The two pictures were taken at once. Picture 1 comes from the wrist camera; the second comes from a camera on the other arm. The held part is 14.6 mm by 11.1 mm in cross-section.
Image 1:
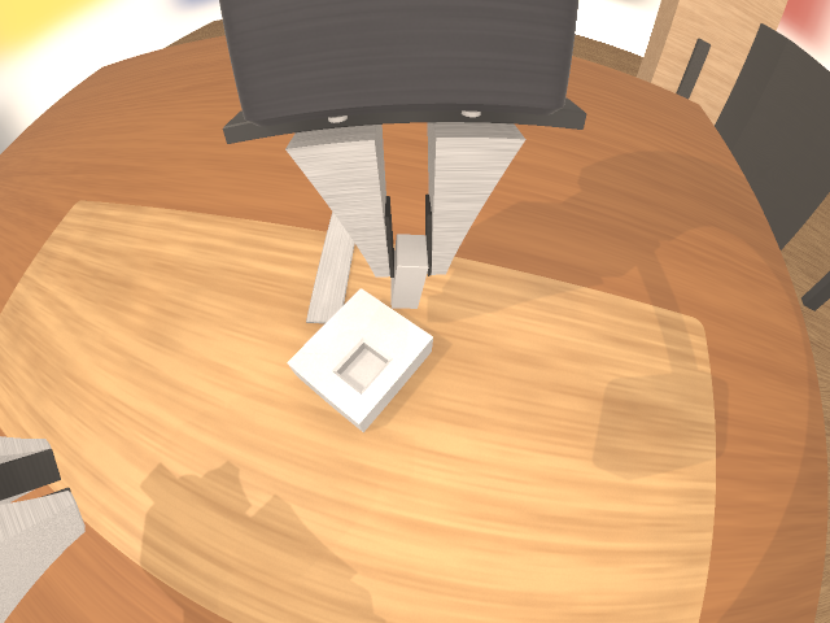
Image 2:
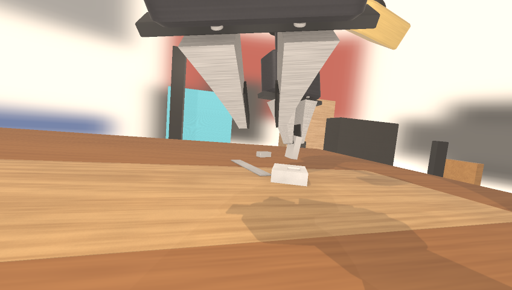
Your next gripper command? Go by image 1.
Swing the held part's back end 5 degrees left and 5 degrees away from the camera, pivoting on its tip. Turn it 40 degrees clockwise, as seen from its back end. Move the held part 21.4 mm left and 26.8 mm toward the camera. Then push it straight in.
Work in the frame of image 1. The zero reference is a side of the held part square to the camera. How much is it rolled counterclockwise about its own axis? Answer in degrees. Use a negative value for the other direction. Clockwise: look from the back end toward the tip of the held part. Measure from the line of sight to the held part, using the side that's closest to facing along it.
+10
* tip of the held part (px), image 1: [404, 293]
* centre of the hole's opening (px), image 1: [362, 365]
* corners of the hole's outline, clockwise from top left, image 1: [363, 340], [388, 359], [361, 390], [335, 370]
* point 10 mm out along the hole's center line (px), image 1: [359, 354]
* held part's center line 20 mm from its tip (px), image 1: [408, 267]
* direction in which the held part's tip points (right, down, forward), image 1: [-0.12, 0.45, 0.88]
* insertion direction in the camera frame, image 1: [-0.01, 0.52, 0.85]
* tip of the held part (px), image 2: [290, 158]
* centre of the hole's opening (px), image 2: [294, 168]
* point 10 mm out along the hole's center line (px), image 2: [294, 160]
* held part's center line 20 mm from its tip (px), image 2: [294, 144]
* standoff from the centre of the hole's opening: 8.6 mm
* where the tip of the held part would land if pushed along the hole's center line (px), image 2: [290, 164]
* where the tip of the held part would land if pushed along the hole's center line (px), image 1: [404, 304]
